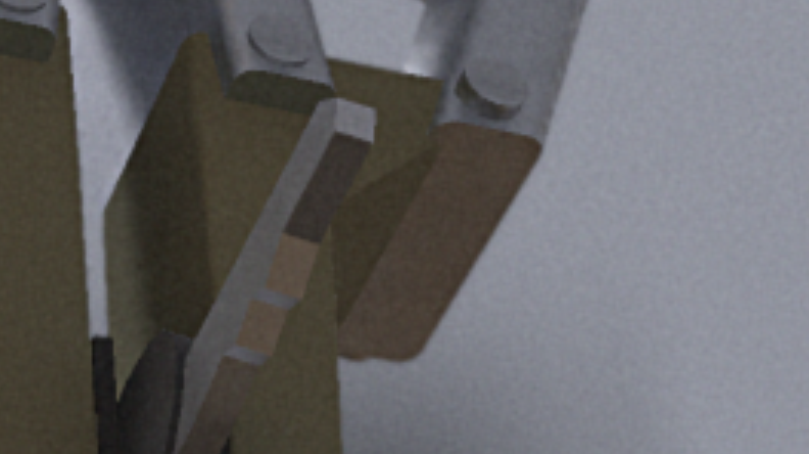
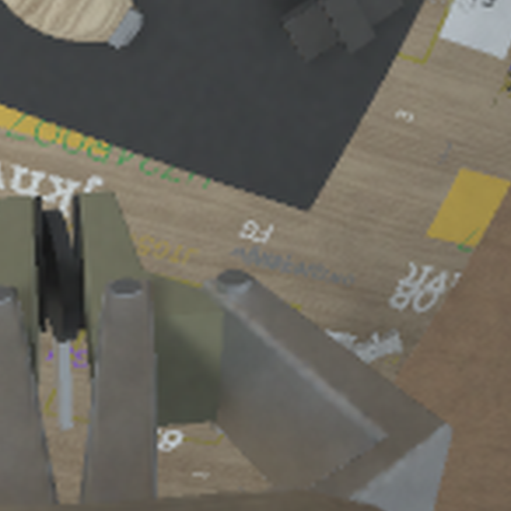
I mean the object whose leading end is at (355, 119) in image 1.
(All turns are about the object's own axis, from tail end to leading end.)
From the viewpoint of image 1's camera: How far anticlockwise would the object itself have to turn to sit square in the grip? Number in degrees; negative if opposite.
10

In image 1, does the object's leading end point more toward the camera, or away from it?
Toward

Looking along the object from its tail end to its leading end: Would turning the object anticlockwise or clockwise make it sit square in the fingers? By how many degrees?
Clockwise, 10°
